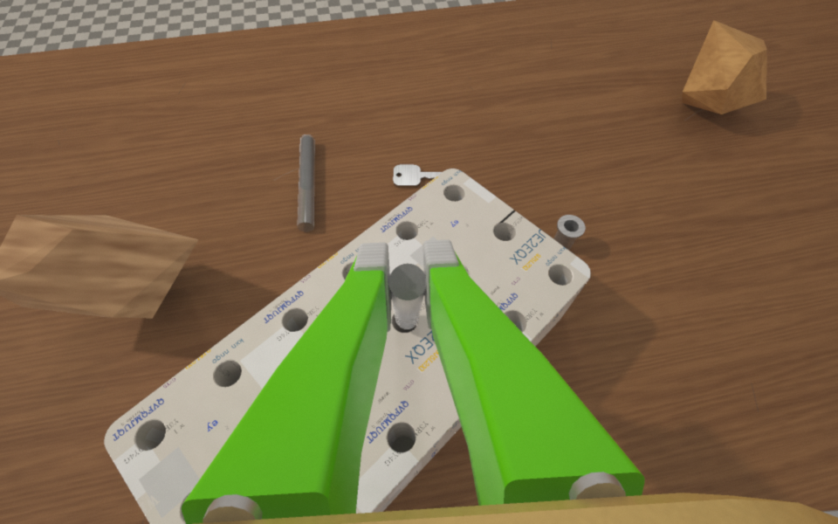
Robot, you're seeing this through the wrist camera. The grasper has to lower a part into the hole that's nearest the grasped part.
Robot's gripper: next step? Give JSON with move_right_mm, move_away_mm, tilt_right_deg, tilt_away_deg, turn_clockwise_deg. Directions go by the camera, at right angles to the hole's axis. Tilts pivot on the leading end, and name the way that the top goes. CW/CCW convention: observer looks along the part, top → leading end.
{"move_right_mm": -1.0, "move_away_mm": 0.6, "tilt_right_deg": 0, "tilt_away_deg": 16, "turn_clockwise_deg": 0}
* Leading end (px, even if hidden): (407, 317)
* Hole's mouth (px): (404, 320)
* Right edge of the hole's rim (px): (417, 320)
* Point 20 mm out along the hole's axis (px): (403, 301)
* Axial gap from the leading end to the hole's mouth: 4 mm
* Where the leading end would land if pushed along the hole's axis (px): (407, 321)
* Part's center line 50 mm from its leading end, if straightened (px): (404, 259)
